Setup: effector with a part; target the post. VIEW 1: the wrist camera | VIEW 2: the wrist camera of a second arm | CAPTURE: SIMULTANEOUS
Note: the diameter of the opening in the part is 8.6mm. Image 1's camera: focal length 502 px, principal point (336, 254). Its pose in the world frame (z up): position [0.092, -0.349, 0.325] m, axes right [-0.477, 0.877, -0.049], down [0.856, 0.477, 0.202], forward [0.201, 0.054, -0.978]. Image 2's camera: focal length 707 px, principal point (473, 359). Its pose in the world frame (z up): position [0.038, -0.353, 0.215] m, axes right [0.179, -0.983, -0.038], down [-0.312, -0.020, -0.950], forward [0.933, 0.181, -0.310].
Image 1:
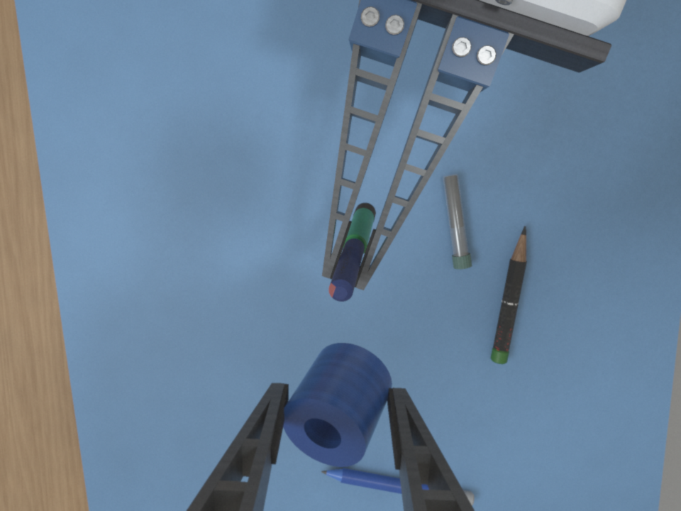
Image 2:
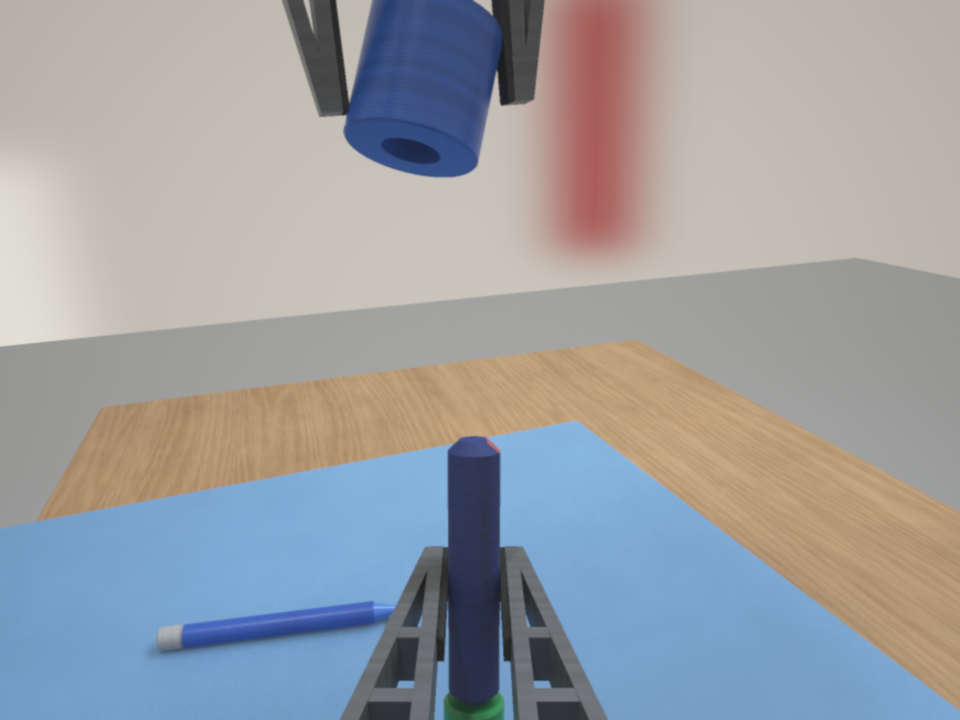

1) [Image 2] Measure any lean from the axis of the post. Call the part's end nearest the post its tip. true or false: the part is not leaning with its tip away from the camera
true
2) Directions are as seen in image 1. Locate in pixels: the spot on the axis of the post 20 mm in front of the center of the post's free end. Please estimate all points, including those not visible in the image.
(330, 324)
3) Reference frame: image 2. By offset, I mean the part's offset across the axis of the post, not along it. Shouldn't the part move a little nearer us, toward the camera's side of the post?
No
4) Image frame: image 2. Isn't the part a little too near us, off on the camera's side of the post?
Yes
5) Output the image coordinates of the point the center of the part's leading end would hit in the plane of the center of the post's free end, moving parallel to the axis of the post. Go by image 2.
(413, 442)
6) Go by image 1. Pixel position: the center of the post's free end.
(340, 292)
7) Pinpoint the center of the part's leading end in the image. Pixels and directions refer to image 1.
(353, 374)
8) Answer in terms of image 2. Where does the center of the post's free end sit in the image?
(473, 439)
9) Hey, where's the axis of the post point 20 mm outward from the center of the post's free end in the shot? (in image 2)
(473, 307)
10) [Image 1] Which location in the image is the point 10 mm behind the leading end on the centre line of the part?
(338, 403)
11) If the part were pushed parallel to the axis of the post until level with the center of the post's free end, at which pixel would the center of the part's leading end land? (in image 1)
(368, 296)
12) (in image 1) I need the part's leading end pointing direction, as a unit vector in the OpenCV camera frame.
[0.38, -0.47, 0.80]
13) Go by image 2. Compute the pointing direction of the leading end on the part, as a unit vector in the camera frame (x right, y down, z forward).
[-0.19, 0.98, -0.09]
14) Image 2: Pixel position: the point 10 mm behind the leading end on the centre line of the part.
(424, 85)
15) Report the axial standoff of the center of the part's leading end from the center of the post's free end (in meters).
0.042
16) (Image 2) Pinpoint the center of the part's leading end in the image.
(410, 151)
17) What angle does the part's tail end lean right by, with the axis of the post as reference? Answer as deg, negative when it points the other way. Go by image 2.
11
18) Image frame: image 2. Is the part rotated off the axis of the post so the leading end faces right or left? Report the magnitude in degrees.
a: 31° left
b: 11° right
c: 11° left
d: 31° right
c
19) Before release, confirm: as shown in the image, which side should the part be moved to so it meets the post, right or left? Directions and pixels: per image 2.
Right
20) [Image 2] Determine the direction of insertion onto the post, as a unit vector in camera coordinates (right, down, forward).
[0.00, 0.99, 0.11]
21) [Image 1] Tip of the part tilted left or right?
Right
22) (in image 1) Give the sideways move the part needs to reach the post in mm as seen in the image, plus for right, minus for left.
-9 mm
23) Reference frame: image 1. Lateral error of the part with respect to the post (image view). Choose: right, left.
Right
